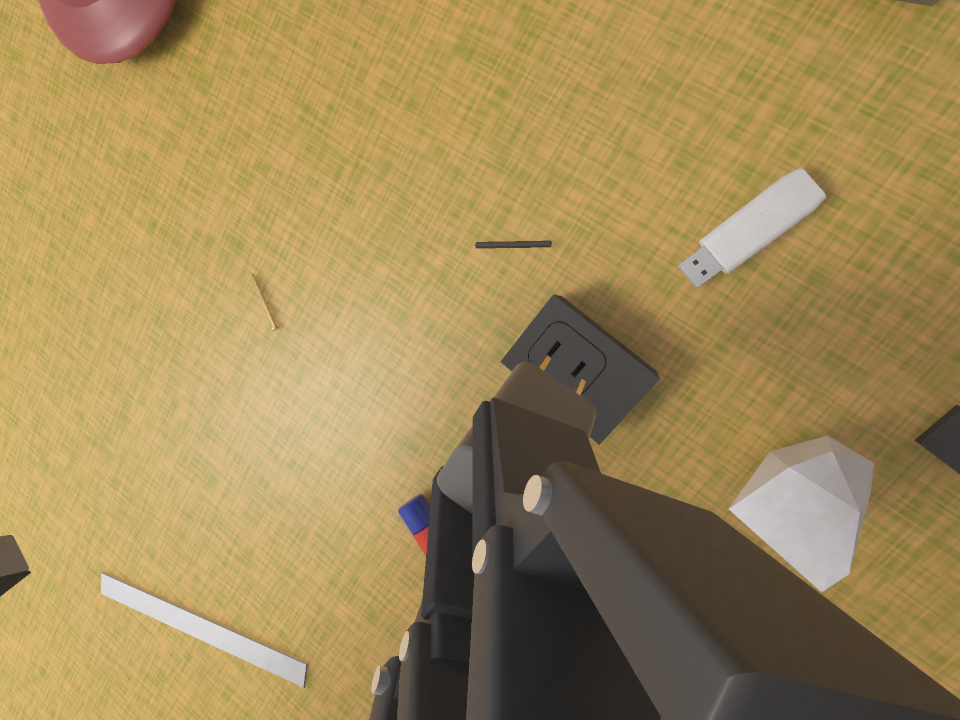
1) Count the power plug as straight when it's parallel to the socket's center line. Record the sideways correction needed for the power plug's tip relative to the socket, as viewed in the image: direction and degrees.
Left, 5°
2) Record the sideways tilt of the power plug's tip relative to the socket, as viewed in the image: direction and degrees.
Right, 5°
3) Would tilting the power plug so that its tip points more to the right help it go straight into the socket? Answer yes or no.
no
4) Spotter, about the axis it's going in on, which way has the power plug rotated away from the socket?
Counterclockwise
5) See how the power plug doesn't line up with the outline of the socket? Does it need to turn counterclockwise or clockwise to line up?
clockwise
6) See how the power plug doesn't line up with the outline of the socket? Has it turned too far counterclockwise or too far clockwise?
counterclockwise
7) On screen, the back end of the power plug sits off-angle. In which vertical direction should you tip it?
Up
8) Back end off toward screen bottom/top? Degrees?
Toward screen bottom, 17°
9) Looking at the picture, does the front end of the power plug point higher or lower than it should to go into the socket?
higher
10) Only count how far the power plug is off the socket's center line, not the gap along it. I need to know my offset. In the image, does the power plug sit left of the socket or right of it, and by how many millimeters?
Right of it, 4.0 mm
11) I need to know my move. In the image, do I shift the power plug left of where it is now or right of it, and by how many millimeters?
Left of it, 4.0 mm
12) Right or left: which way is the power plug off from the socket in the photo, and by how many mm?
Right, 4.0 mm
